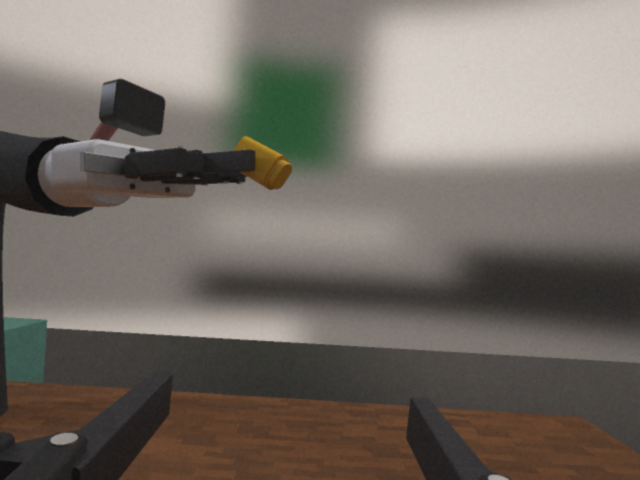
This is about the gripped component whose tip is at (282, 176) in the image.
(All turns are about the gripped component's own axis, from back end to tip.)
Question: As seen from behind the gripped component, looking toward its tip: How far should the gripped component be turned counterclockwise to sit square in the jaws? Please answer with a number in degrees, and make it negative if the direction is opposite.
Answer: -20
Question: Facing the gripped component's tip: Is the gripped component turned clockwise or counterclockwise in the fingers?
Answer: Clockwise
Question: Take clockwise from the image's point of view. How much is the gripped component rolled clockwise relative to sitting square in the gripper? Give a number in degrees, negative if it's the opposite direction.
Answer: 20
